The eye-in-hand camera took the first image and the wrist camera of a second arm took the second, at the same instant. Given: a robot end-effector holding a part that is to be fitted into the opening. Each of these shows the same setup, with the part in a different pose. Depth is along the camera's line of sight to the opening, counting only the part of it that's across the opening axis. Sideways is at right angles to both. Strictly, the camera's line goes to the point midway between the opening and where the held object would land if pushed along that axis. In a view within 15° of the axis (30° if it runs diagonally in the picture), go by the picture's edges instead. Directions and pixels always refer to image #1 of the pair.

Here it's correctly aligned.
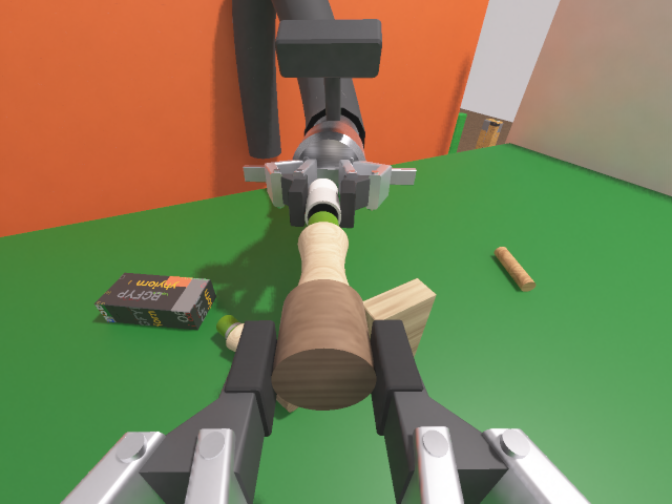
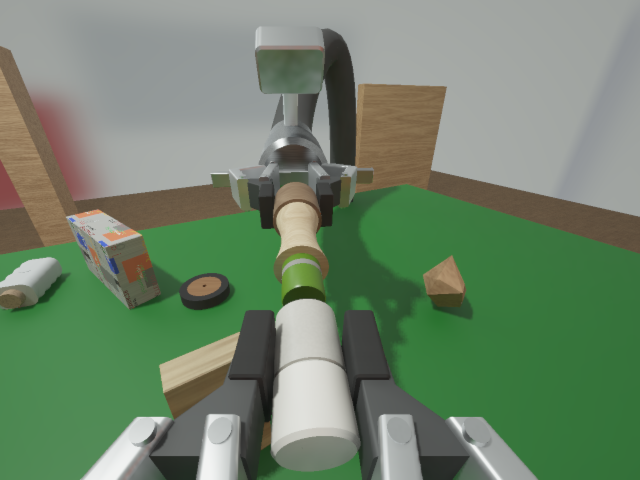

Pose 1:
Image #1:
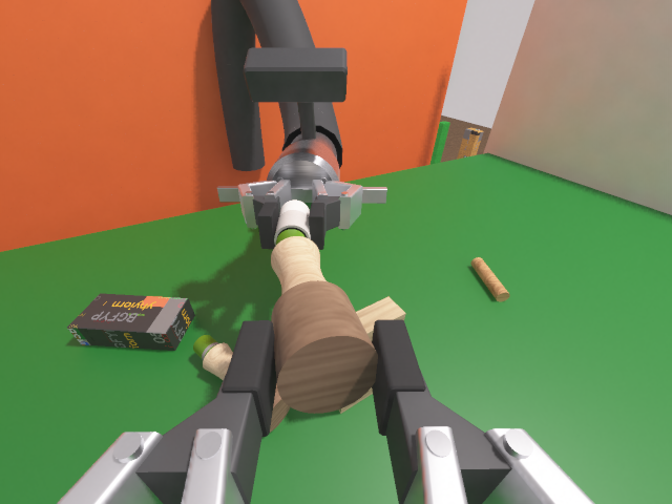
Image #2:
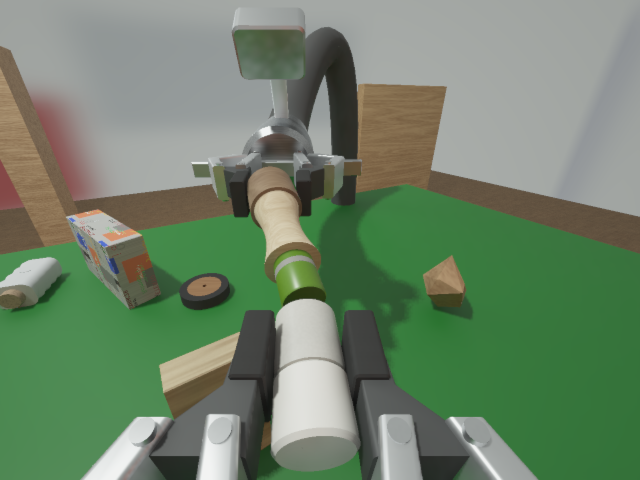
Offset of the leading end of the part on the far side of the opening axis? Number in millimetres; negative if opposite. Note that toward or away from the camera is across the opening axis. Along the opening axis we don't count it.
-2.4
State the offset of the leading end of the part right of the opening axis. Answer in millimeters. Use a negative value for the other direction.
-0.5
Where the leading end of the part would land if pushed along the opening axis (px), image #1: (291,237)
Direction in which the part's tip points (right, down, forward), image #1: [-0.22, -0.43, 0.88]

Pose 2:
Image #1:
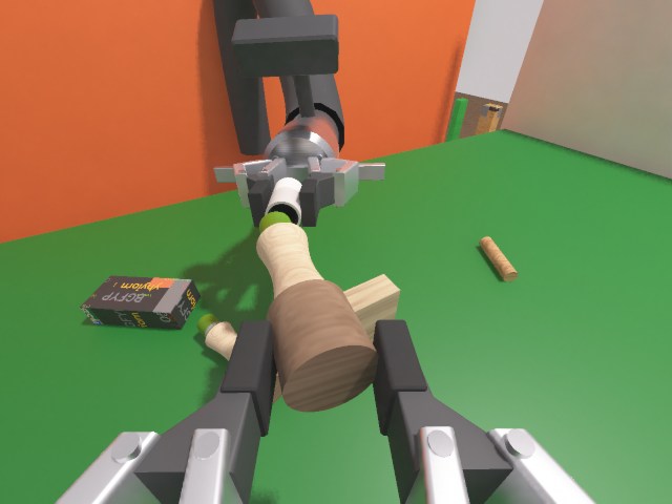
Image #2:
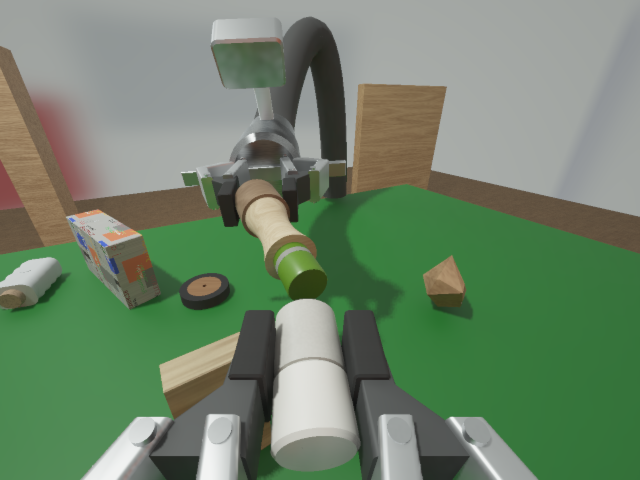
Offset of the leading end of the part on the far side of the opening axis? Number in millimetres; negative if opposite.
-2.1
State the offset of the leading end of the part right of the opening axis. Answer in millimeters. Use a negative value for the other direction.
-2.9
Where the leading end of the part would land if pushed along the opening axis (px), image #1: (278,213)
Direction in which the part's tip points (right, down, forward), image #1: [-0.31, -0.54, 0.78]

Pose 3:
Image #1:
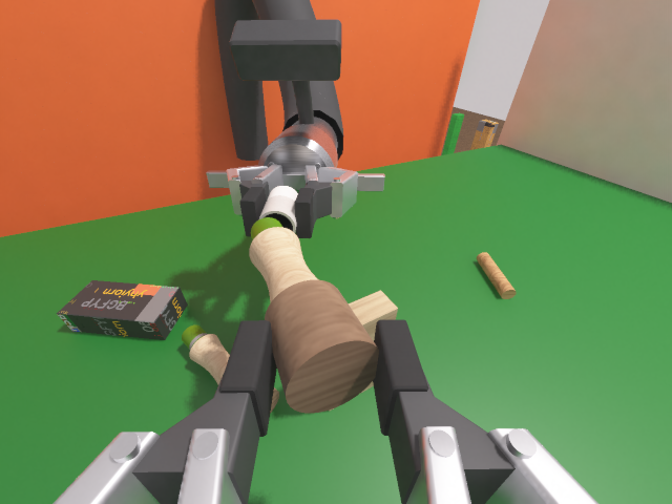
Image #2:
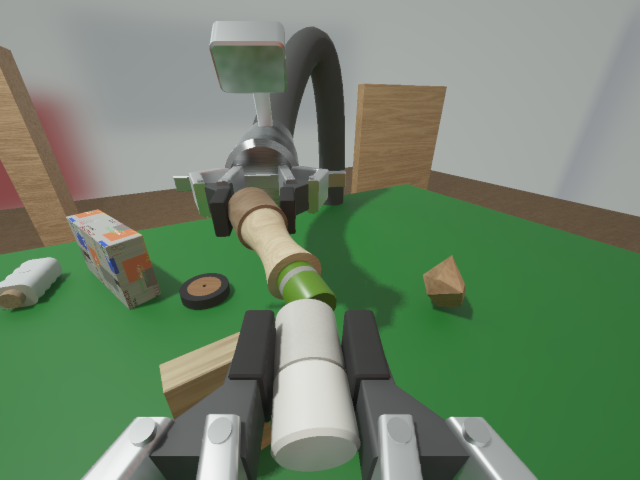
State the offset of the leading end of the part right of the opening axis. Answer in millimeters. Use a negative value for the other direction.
-4.3
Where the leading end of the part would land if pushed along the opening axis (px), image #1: (268,228)
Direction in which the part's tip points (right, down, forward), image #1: [-0.37, -0.50, 0.78]

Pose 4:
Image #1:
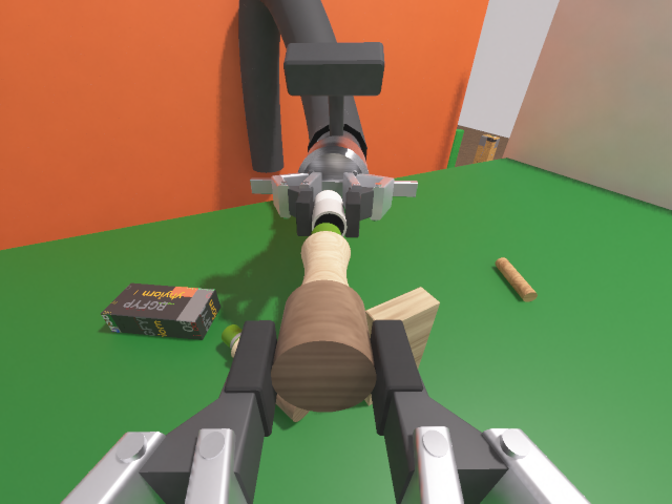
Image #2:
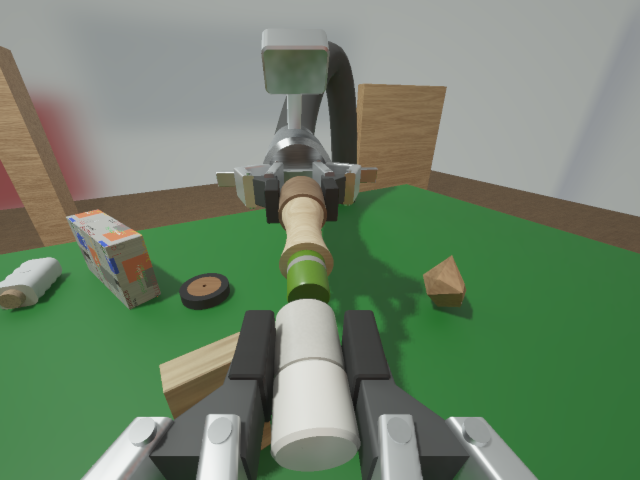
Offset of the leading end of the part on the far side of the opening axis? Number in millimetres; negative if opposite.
0.3
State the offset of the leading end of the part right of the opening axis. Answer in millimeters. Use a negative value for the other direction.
-1.9
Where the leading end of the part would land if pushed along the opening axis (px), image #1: (325,228)
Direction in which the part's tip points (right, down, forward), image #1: [0.01, -0.47, 0.88]
